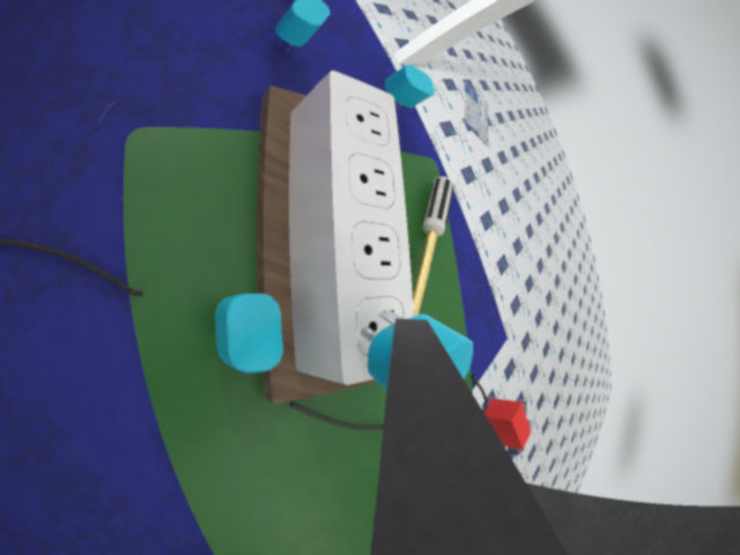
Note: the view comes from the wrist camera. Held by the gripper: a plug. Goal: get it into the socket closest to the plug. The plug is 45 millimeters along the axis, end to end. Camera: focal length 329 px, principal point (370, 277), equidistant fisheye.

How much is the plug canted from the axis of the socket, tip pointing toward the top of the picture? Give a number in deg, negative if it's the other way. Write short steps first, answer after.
Tip at (374, 327)
10 mm back along its center line: (387, 336)
If it were straight, that would be at (388, 327)
The difference has a component of 9.5 px toward the bottom of the picture
At about 2.23 px/mm, that's 9.5 / 2.23 = 4.3 mm
Its rear end leans asin(4.3 / 10) = 25° that way, so its tip points toward the top of the picture
=> 25
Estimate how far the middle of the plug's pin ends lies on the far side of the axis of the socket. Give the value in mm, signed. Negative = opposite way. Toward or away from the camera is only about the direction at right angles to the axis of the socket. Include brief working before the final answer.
Tip at (374, 327), socket at (382, 325)
Gap along the axis ≈ 5.5 mm
Pushed straight in, it lands at (367, 327)
Its miss has a component of 15.0 px to the near side
Scale that way ≈ 1.57 px/mm
Offset = 15.0 / 1.57 = 9.6 mm
=> -9.6
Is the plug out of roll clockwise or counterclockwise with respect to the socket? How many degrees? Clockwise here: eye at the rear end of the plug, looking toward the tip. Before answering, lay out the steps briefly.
Across its tip, its midline runs from (360, 332) to (388, 322)
Matched to the socket, that would run from (360, 328) to (387, 325)
So it's rolled about 13° counterclockwise
=> counterclockwise, 13°
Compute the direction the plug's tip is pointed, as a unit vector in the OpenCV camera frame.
[-0.59, -0.33, 0.74]
